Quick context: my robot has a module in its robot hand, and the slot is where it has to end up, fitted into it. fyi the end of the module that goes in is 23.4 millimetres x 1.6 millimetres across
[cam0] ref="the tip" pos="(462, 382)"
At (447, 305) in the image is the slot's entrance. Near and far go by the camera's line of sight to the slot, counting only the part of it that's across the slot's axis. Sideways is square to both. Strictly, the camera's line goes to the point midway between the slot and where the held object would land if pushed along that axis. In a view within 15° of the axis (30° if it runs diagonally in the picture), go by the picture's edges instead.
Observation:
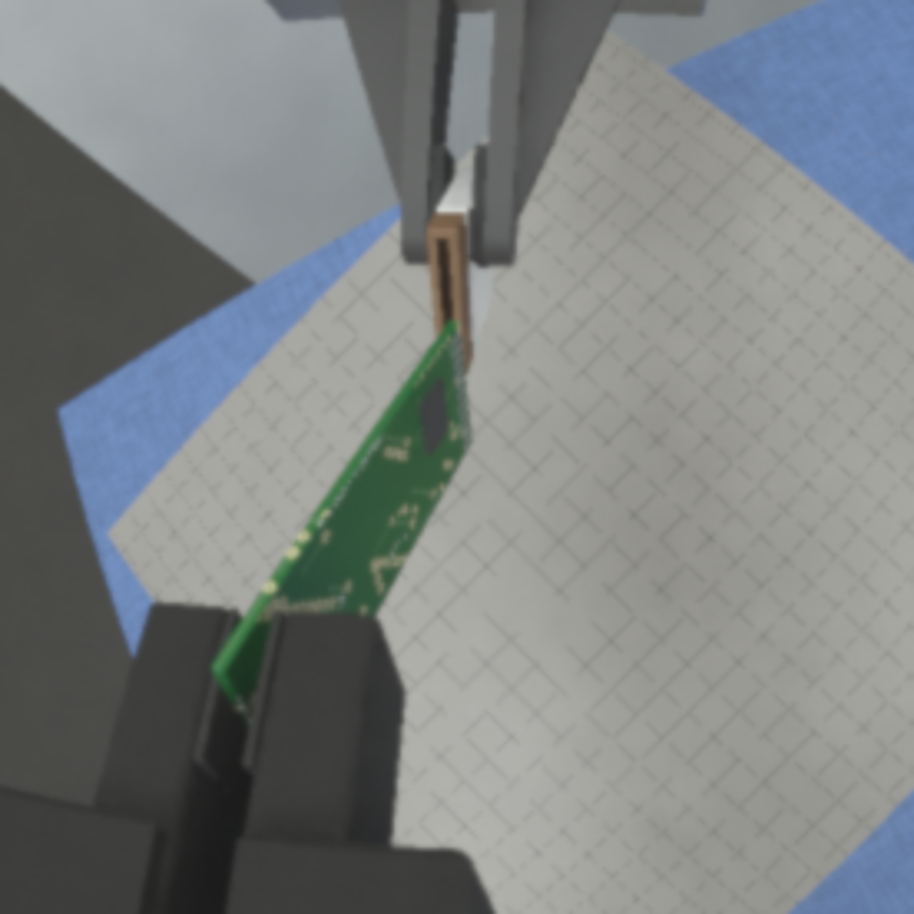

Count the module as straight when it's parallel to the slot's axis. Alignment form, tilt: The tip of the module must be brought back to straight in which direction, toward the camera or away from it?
The tip must be brought back 8° away from the camera.
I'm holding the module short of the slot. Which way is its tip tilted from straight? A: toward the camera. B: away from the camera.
A
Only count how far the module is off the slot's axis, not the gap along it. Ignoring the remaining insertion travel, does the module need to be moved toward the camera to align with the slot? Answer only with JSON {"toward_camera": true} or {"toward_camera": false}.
{"toward_camera": true}
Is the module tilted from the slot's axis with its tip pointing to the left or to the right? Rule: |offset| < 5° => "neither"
right
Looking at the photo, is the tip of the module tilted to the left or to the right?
To the right.
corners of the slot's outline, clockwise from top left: (435, 237), (448, 237), (457, 369), (446, 368)
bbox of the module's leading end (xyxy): [450, 319, 473, 440]
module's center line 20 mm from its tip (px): (411, 464)
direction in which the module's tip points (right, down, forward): [0.26, -0.55, 0.79]
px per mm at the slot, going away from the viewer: 5.4
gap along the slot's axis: 0.80 cm
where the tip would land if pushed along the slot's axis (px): (470, 356)
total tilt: 12°
